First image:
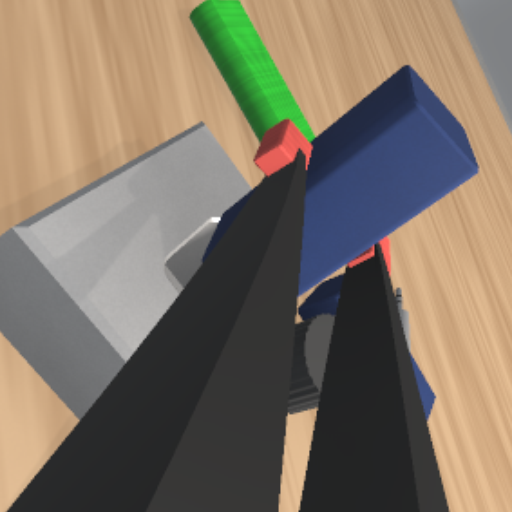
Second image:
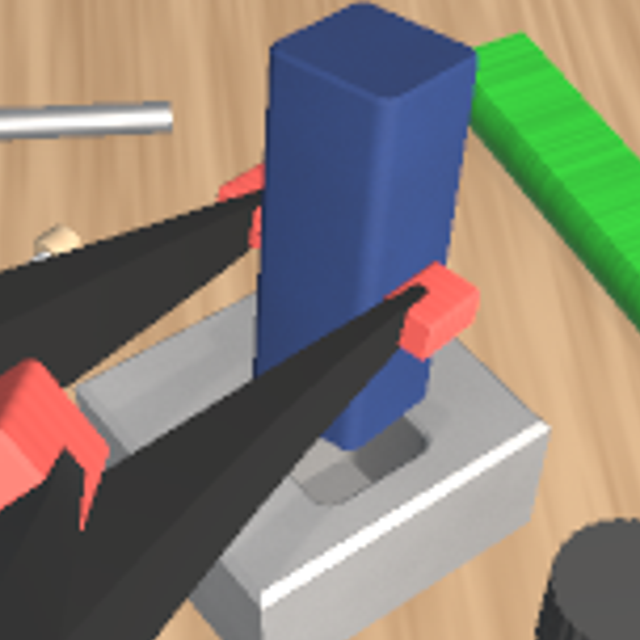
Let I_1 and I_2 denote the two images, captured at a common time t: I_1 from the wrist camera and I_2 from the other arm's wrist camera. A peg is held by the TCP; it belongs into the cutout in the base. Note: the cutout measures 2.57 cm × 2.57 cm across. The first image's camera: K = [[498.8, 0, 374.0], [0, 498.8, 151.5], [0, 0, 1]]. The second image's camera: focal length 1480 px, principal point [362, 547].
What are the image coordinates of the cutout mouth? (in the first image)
[219, 274]
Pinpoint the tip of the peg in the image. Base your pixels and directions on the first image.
[245, 263]
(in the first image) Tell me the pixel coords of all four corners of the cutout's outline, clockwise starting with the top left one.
[161, 265], [217, 215], [267, 281], [221, 341]
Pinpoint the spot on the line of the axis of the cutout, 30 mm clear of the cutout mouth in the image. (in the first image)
[296, 237]
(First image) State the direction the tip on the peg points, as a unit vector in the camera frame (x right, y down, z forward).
[-0.76, 0.58, 0.30]
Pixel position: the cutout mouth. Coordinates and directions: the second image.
[338, 430]
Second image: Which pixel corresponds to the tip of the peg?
[339, 395]
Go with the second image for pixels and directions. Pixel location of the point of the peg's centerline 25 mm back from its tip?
[351, 281]
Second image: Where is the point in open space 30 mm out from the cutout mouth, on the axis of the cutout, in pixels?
[342, 322]
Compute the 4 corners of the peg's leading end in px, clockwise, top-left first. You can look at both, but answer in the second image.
[250, 395], [330, 340], [426, 394], [349, 454]
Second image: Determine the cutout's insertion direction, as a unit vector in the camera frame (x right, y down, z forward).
[-0.04, 0.55, 0.83]
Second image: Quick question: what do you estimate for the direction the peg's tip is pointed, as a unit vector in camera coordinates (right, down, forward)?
[-0.09, 0.71, 0.70]
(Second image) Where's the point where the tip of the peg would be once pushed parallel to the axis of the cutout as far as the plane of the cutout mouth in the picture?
[338, 431]
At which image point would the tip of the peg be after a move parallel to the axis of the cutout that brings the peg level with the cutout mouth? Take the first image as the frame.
[219, 275]
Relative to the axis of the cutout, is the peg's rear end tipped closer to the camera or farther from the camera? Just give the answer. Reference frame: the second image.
Farther
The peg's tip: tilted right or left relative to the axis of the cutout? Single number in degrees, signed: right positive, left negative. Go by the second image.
-3.0
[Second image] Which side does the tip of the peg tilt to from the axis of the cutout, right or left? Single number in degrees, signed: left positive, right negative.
3.0
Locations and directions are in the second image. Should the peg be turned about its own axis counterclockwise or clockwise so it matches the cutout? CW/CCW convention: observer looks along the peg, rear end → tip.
Clockwise
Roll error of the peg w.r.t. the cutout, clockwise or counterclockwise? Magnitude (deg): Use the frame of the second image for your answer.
13.5° counterclockwise
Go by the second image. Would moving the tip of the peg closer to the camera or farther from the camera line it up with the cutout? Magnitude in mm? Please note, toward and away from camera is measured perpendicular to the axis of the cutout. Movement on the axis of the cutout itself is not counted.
0.3 mm farther
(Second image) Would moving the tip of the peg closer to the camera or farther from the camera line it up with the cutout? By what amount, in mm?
0.3 mm farther
